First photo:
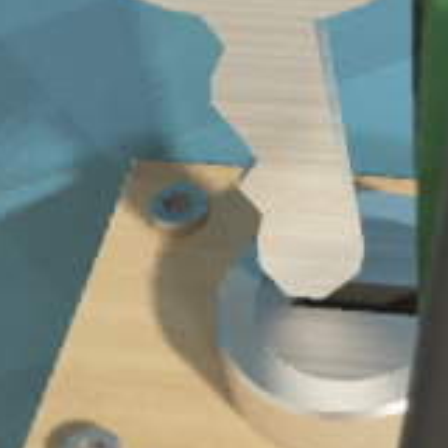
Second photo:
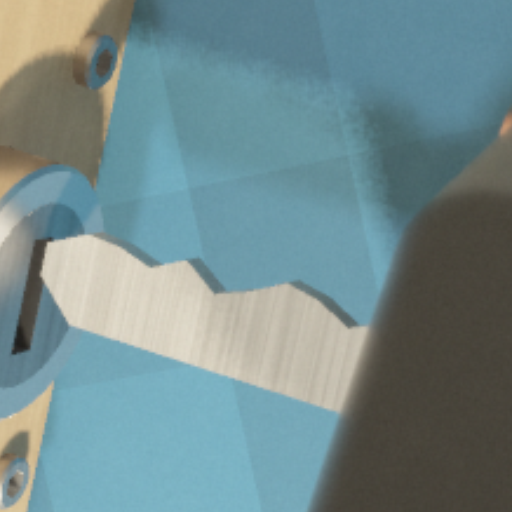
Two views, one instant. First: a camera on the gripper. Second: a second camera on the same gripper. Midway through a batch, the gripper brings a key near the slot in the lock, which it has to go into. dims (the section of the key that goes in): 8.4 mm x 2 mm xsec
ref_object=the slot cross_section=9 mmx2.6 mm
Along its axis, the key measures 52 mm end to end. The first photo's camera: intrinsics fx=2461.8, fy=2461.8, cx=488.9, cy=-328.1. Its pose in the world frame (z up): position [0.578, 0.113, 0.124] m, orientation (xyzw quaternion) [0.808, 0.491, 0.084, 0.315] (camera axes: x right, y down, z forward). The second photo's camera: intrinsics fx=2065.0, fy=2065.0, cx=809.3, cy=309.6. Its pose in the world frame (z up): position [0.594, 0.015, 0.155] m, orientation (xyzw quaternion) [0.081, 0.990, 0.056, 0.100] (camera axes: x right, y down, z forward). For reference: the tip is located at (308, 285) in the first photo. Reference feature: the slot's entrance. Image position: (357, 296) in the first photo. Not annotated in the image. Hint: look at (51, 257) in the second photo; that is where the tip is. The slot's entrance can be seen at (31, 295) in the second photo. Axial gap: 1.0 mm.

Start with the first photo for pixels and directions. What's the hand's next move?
Shift the key 3 mm right and 1 mm closer to the camera. Then push it straight in.
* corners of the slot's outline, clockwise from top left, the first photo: (299, 277), (423, 287), (416, 316), (290, 306)
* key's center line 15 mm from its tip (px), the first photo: (278, 135)
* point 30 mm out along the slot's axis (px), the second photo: (401, 415)
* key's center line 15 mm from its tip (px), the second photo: (235, 316)
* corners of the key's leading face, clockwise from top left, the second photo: (47, 242), (62, 240), (55, 272), (40, 275)
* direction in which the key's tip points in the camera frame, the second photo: [-0.95, -0.29, 0.15]
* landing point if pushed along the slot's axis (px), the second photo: (38, 253)
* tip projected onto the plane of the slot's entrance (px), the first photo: (310, 295)
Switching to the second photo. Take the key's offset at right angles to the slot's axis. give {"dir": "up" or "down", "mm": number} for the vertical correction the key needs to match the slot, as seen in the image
{"dir": "down", "mm": 3}
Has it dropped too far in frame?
No
